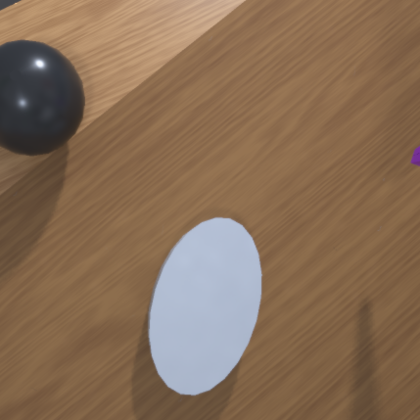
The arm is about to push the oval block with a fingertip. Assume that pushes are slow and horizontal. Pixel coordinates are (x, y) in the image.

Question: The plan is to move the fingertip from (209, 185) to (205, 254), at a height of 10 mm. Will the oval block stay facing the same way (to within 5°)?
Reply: Yes
